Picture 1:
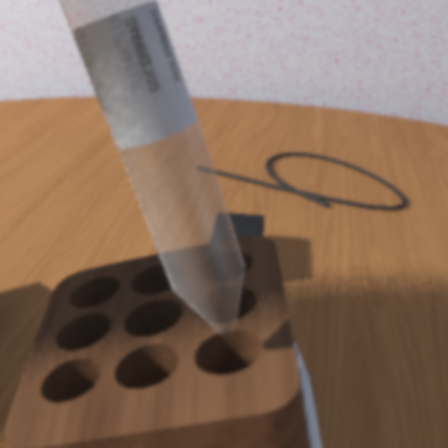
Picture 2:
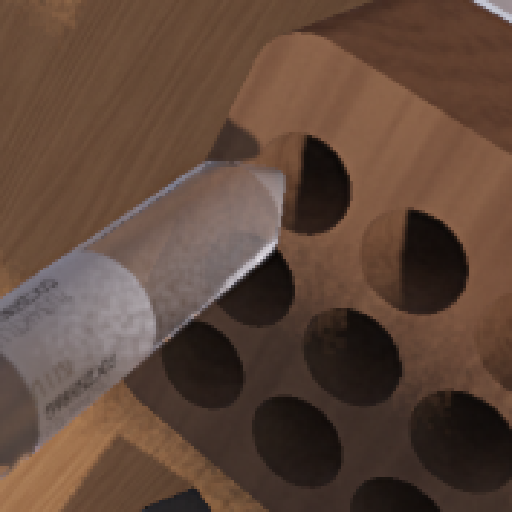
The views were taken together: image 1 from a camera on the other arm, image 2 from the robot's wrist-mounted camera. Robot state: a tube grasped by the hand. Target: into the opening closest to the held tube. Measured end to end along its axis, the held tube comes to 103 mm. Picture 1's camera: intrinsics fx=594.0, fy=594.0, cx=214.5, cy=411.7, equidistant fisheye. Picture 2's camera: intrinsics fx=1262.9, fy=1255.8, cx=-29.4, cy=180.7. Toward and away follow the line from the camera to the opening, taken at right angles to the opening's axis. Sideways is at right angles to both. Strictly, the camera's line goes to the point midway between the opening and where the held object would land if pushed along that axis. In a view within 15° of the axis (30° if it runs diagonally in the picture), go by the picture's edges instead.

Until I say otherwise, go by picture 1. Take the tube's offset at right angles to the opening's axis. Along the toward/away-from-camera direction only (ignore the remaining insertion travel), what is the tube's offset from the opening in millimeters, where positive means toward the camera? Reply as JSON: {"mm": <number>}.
{"mm": 3.5}
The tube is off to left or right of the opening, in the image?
Right
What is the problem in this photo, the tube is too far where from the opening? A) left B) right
B
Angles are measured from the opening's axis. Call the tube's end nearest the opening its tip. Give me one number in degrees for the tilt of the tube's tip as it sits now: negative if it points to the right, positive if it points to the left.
-4°
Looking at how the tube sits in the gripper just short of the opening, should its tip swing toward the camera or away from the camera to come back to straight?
Its tip should swing 3° away from the camera.
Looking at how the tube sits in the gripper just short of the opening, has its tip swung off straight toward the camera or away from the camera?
Its tip has swung 3° toward the camera.
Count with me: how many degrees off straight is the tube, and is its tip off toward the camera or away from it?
3 degrees, toward the camera.
